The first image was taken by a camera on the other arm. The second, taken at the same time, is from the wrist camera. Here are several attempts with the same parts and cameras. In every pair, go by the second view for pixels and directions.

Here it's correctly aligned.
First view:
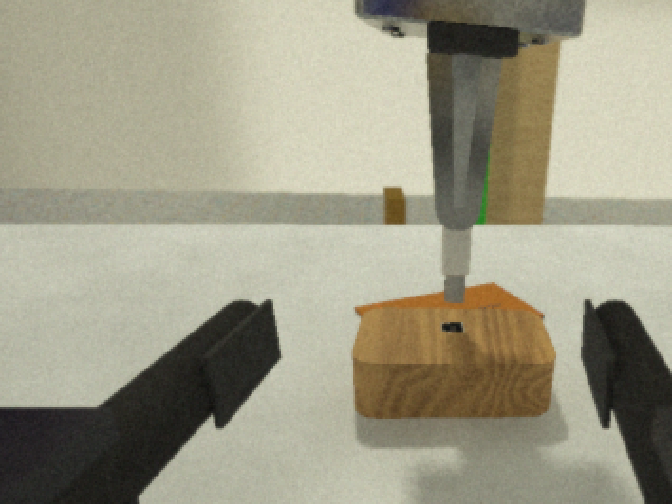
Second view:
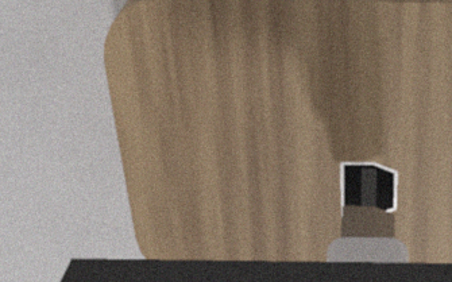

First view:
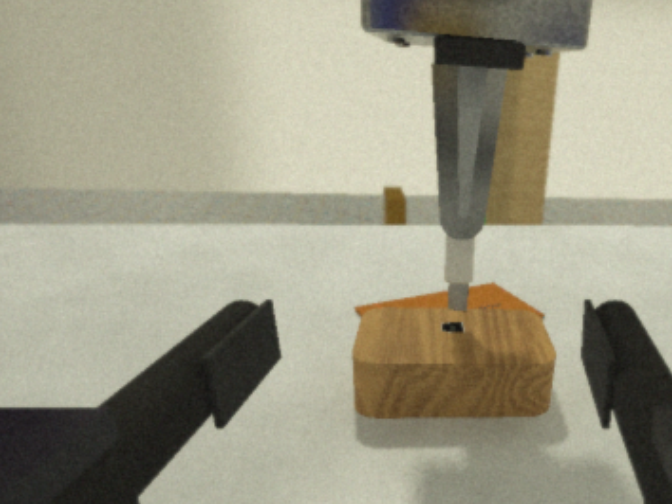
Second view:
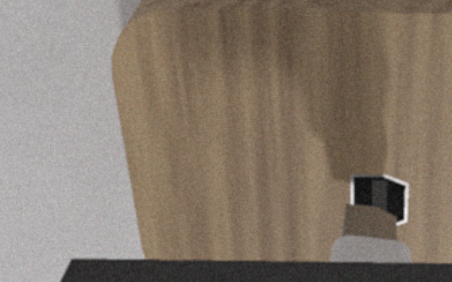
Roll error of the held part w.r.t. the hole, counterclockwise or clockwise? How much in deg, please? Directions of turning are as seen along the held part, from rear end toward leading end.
clockwise, 7°
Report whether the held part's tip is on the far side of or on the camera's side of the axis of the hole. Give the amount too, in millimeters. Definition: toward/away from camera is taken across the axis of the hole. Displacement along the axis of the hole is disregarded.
camera's side, 0.5 mm
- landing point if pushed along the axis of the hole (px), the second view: (368, 199)

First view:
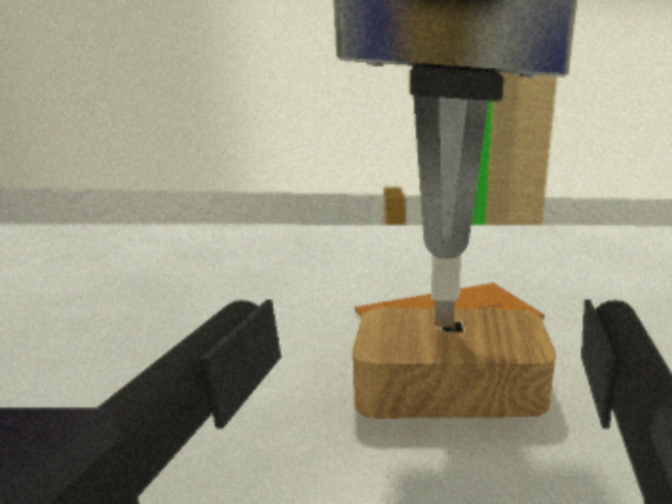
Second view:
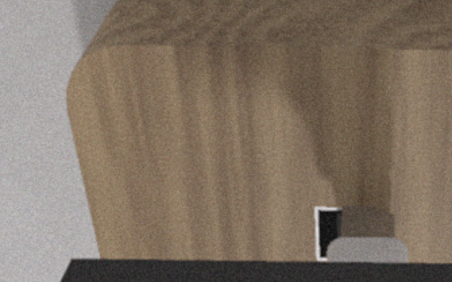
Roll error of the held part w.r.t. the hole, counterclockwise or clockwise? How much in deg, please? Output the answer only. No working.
0°
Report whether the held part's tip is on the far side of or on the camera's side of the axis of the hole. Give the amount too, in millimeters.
camera's side, 3.2 mm
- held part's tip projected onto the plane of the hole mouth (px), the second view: (368, 217)

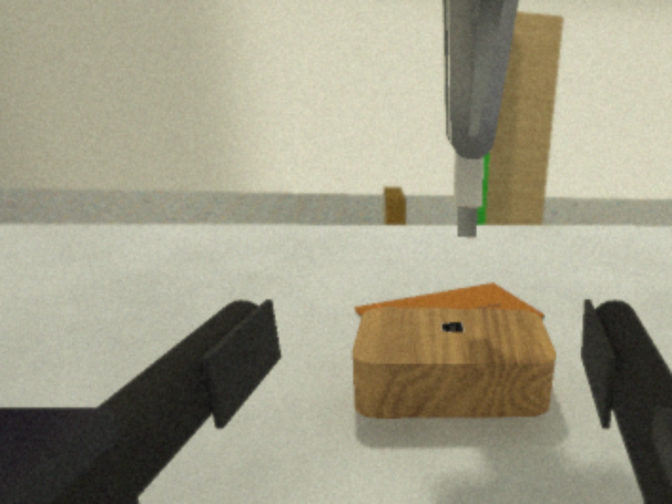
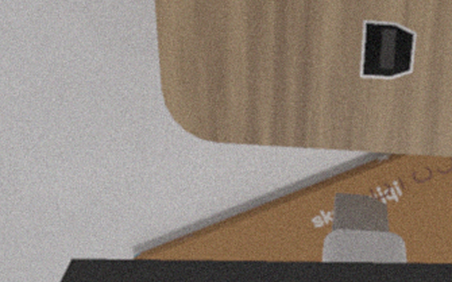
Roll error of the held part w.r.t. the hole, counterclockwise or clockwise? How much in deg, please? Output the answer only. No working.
clockwise, 2°
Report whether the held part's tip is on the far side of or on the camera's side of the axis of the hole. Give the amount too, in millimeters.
far side, 11.0 mm
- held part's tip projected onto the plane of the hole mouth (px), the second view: (356, 117)

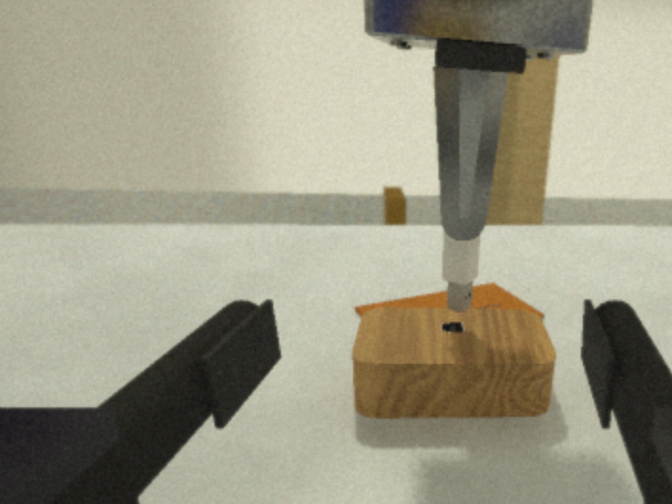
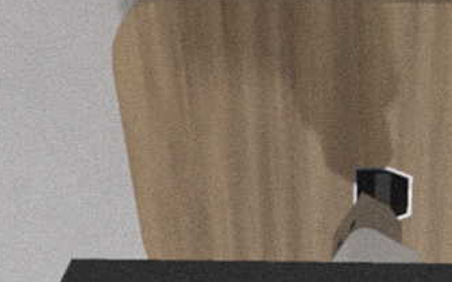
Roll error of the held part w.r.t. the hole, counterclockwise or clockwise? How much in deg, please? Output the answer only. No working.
clockwise, 31°
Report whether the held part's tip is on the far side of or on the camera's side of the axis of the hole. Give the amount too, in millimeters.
far side, 0.1 mm
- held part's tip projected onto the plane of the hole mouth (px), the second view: (369, 196)

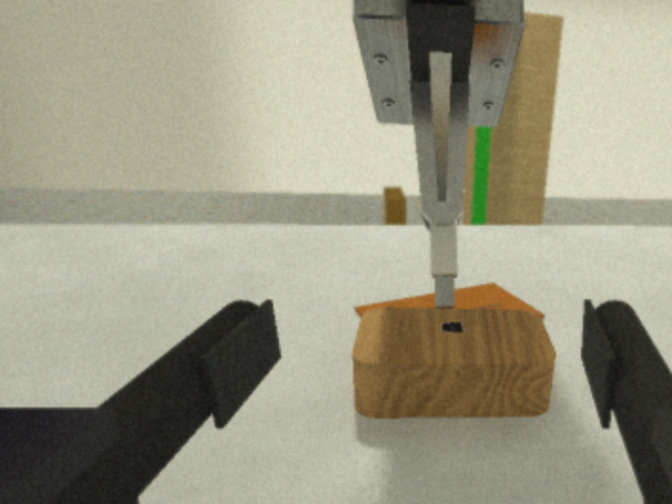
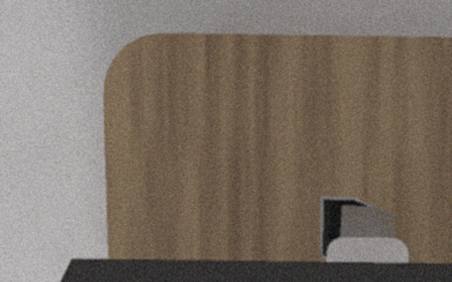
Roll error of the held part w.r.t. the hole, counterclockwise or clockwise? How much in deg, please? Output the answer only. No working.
0°
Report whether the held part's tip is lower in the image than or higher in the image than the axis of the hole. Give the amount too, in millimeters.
lower, 0.2 mm
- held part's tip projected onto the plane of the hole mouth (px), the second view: (370, 229)
